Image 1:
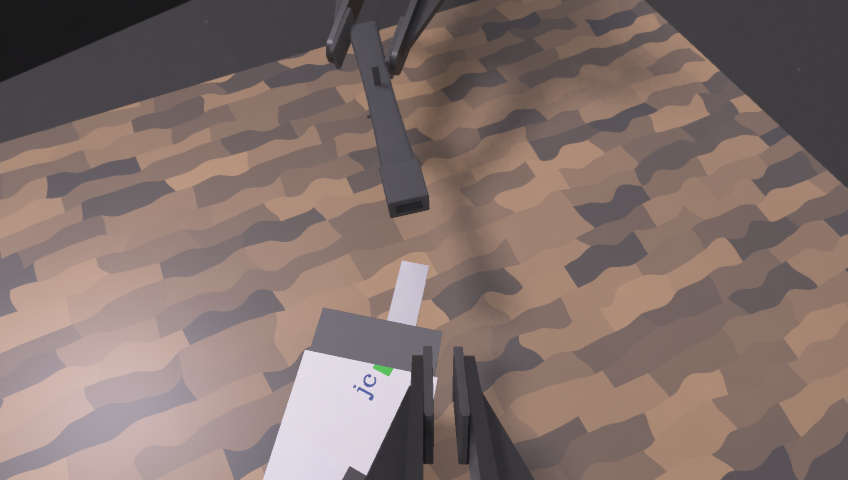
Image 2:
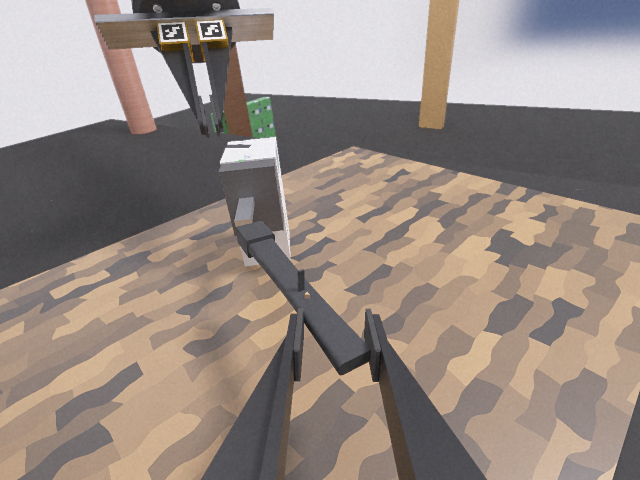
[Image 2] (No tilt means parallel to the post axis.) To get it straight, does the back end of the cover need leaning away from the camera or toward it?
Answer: Away from the camera

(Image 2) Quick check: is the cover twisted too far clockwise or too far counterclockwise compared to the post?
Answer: clockwise

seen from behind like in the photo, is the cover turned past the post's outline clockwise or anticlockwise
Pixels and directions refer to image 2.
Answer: clockwise

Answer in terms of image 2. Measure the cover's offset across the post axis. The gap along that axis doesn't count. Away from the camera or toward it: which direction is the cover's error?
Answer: Toward the camera.

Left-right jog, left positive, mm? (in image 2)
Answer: 3.9 mm

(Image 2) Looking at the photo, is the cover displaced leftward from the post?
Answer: No

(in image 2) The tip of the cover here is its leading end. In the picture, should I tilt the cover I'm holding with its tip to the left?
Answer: No

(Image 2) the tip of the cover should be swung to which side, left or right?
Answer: right
